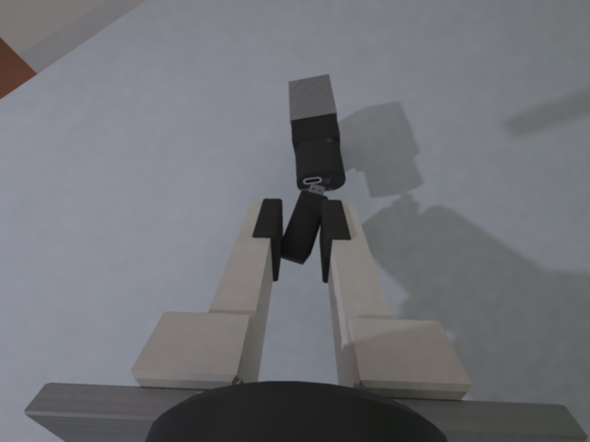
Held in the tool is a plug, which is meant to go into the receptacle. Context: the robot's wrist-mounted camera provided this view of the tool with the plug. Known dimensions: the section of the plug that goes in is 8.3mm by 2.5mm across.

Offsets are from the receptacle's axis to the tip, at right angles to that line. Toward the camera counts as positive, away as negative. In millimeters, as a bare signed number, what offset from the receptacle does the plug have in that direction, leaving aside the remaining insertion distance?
4
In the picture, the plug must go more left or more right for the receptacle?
More left
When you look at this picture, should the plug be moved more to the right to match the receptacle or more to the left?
left
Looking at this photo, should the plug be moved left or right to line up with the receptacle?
It should be moved left.
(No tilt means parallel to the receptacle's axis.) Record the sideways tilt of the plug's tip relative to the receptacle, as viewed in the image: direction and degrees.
Right, 21°
